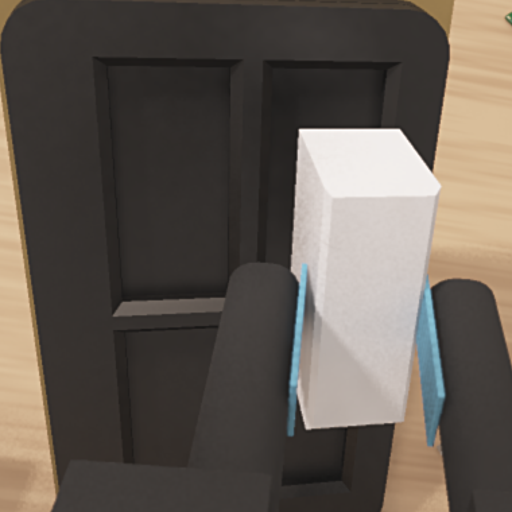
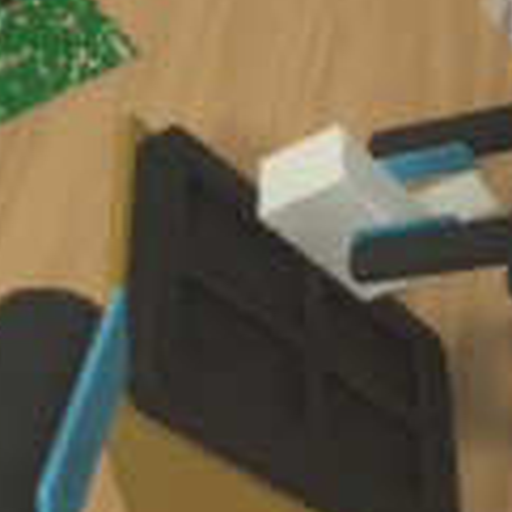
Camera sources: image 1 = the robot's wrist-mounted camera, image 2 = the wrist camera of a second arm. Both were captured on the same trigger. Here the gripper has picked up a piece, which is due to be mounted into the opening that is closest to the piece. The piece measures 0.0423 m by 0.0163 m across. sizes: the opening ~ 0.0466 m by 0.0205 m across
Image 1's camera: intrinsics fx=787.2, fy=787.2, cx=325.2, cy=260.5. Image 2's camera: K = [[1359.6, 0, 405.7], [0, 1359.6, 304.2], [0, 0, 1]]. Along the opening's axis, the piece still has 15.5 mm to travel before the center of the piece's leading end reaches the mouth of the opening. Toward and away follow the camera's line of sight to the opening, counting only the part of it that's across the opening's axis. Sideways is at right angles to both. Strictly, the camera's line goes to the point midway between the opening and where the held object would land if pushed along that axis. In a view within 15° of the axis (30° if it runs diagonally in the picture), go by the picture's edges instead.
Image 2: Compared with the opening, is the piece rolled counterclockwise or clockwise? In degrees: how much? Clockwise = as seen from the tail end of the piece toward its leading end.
0°
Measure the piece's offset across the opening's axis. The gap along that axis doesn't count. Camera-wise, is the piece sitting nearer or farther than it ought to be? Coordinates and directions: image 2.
farther
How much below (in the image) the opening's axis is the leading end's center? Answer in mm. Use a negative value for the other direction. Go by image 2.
2
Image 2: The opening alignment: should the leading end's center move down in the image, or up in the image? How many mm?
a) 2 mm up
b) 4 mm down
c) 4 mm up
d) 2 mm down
a
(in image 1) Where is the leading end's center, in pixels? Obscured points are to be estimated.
(338, 243)
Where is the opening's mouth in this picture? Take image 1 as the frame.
(323, 194)
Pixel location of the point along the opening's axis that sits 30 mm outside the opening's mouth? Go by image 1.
(359, 276)
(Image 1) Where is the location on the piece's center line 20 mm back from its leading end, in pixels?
(364, 307)
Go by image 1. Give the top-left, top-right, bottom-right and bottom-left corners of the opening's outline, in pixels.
(274, 71), (390, 73), (364, 296), (265, 301)
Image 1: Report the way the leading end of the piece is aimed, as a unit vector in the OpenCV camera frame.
[-0.18, -0.50, 0.84]
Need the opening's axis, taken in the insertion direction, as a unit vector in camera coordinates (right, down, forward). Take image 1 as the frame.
[-0.19, -0.50, 0.85]
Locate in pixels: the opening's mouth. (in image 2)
(254, 252)
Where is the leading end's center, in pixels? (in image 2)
(311, 234)
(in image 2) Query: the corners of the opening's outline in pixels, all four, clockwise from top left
(193, 170), (310, 262), (311, 328), (190, 240)
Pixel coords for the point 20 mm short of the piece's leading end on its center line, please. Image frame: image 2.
(380, 204)
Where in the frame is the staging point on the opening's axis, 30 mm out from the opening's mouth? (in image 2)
(355, 207)
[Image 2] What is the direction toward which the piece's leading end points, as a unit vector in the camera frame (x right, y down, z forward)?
[-0.84, 0.33, 0.43]
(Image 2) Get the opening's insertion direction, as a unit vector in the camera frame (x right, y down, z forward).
[-0.84, 0.33, 0.43]
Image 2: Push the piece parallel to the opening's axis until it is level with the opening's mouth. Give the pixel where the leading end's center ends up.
(259, 256)
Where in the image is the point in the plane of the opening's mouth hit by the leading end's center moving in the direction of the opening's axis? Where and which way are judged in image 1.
(321, 204)
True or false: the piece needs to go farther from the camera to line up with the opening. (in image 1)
False
